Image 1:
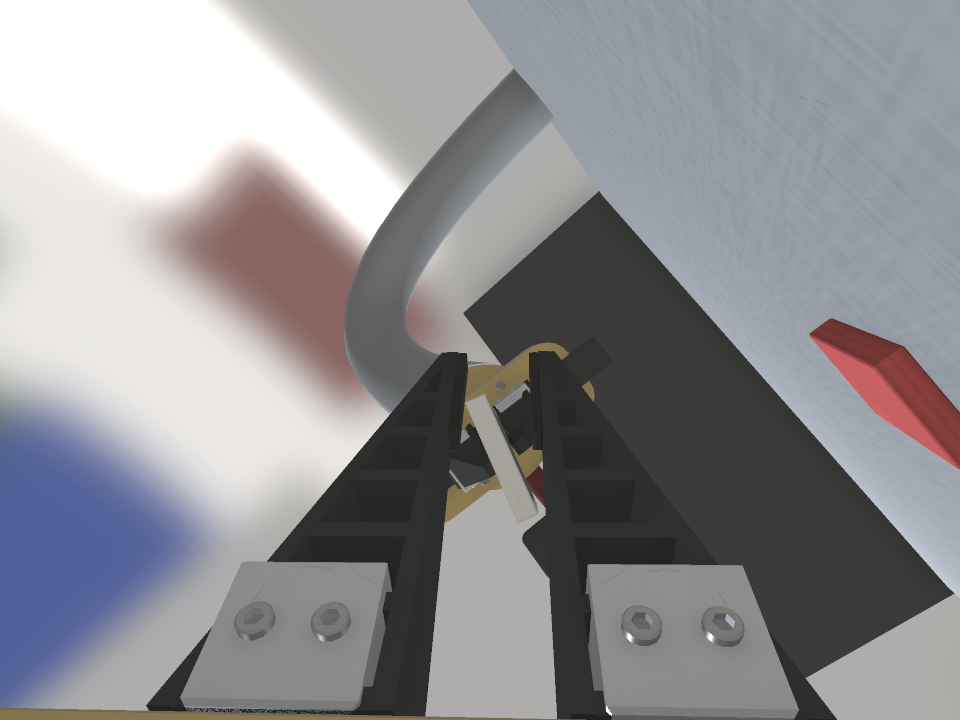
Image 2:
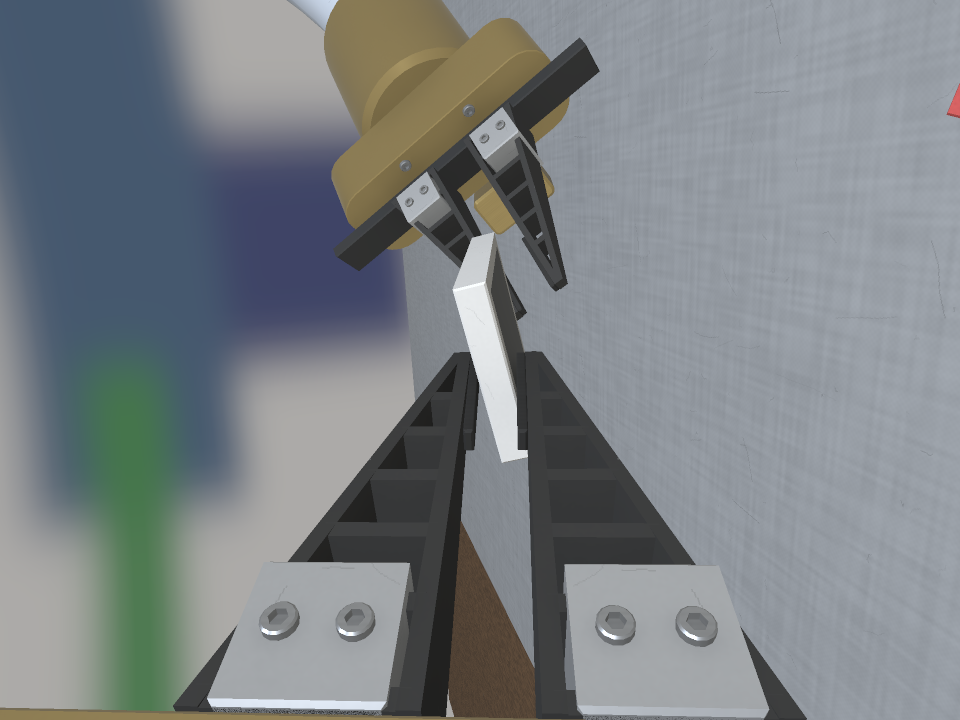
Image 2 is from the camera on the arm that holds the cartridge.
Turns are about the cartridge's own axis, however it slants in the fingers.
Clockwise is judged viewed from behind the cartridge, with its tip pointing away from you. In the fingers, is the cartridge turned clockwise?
no
